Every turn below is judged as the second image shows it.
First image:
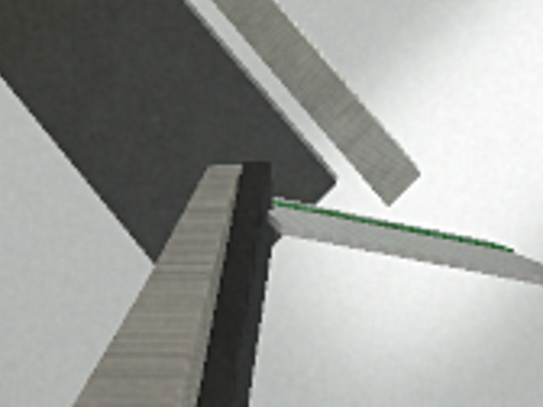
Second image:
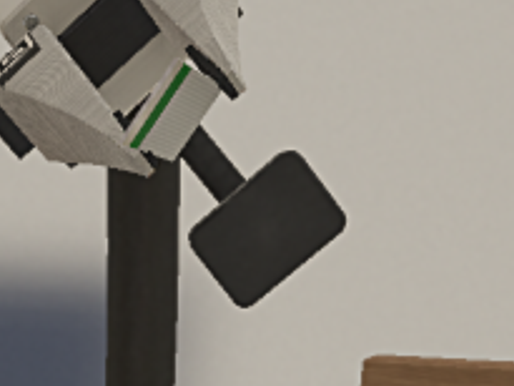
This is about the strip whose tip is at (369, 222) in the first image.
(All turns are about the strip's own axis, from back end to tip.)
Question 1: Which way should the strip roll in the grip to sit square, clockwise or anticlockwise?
clockwise
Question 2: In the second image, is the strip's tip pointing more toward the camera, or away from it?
toward
